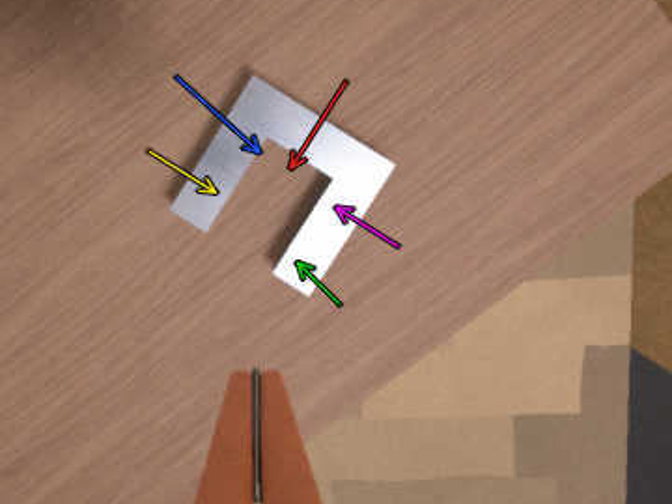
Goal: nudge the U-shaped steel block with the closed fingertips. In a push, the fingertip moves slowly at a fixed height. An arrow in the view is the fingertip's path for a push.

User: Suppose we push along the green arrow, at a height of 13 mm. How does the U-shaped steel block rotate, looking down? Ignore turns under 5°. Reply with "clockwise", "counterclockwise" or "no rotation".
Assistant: clockwise
